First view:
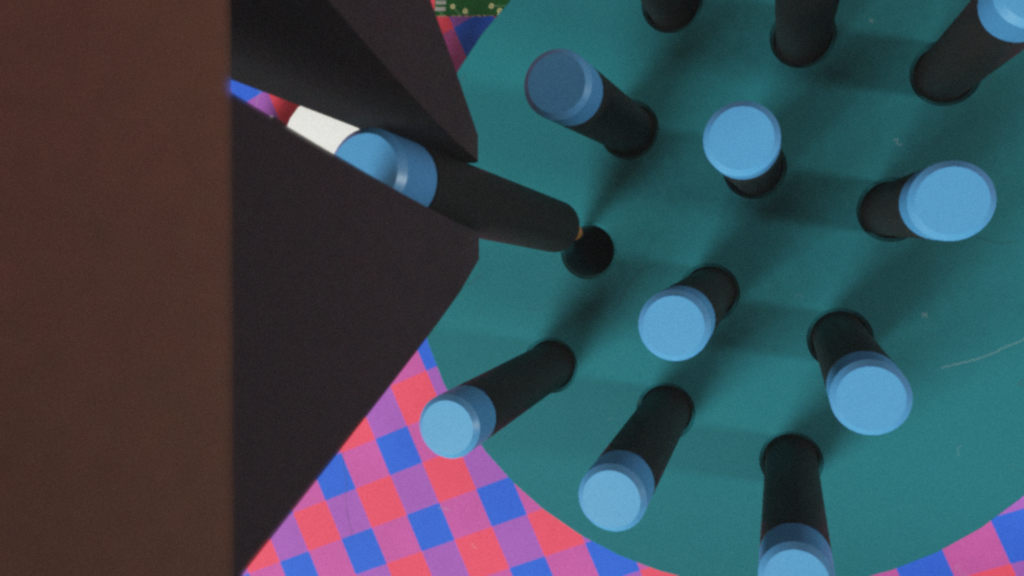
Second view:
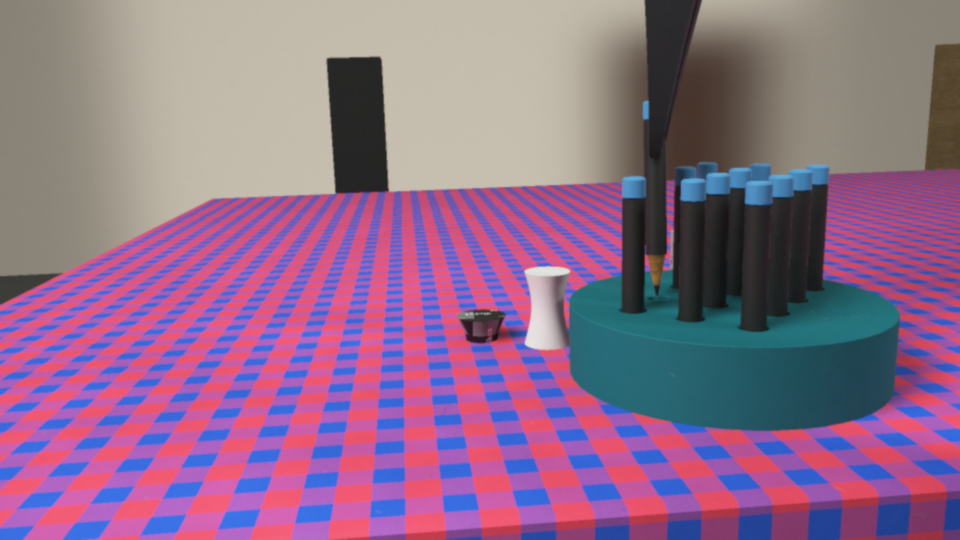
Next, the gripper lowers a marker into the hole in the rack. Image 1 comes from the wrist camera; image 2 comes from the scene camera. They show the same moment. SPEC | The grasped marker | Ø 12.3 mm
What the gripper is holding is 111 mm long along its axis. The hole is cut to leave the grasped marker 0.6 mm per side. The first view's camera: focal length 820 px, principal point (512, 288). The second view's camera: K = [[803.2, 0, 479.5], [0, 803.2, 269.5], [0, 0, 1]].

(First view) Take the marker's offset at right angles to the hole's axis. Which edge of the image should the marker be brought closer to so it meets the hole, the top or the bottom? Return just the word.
bottom
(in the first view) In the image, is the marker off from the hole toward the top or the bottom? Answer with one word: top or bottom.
top
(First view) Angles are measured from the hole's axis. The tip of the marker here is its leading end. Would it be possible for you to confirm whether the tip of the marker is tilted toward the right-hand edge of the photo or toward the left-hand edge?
It is tilted toward the right-hand edge.
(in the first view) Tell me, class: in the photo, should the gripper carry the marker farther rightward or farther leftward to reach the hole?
It should carry it farther rightward.
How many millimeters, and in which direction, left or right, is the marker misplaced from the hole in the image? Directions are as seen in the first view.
1.8 mm, left
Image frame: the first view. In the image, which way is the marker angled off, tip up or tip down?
Tip down
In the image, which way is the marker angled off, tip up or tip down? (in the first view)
Tip down
